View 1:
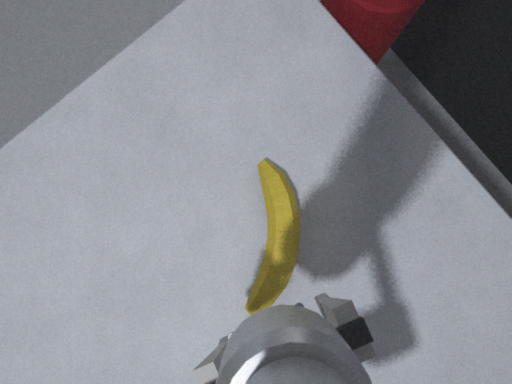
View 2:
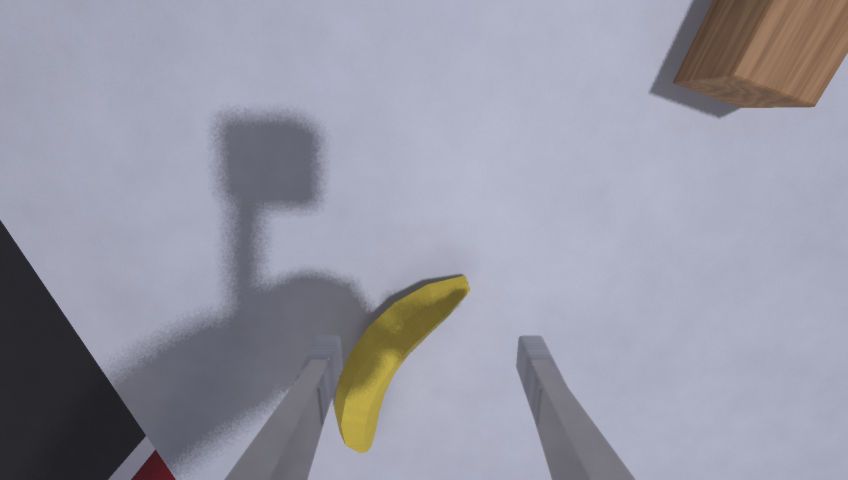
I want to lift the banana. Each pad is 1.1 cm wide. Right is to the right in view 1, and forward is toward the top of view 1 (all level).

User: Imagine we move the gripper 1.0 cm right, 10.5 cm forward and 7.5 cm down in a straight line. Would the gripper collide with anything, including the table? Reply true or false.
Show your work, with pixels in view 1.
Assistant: Path of the gripper's tip: (276, 324) to (283, 180)
Height above the table: 7.0 cm to -0.5 cm
After 12.2 cm, a finger hits the table at (246, 195).
Answer: true
